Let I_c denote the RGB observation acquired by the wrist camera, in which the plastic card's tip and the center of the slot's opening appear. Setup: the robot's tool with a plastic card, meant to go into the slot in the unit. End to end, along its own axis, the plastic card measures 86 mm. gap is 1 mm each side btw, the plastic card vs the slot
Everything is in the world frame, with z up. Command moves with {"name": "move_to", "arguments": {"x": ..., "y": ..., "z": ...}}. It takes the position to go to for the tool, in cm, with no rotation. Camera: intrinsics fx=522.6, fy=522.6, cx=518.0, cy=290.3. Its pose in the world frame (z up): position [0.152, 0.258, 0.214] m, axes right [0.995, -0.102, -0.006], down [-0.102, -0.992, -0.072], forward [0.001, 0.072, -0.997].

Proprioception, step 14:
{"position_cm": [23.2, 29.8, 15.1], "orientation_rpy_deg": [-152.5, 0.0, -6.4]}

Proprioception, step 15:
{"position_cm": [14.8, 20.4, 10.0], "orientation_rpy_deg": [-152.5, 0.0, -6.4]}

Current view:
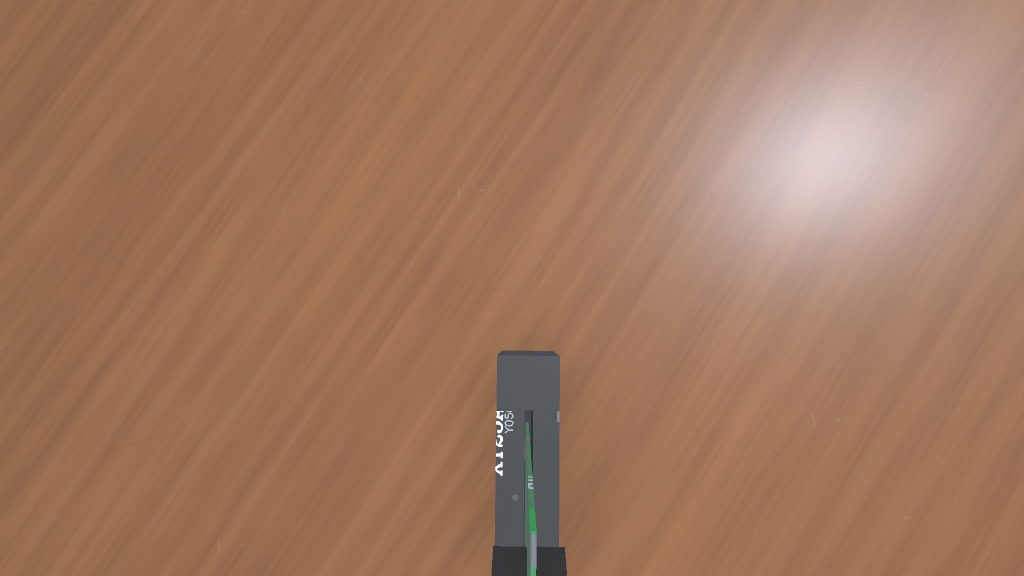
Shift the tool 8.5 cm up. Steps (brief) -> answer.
Now at [14.8, 20.4, 10.0]
Move by [0.0, 0.0, 8.5]
x: 14.8 + 0.0 = 14.8
y: 20.4 + 0.0 = 20.4
z: 10.0 + 8.5 = 18.5
Answer: {"name": "move_to", "arguments": {"x": 14.8, "y": 20.4, "z": 18.5}}

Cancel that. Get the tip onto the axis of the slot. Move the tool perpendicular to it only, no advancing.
{"name": "move_to", "arguments": {"x": 14.9, "y": 20.4, "z": 10.0}}

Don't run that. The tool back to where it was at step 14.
{"name": "move_to", "arguments": {"x": 23.2, "y": 29.8, "z": 15.1}}

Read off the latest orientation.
[-152.5, 0.0, -6.4]
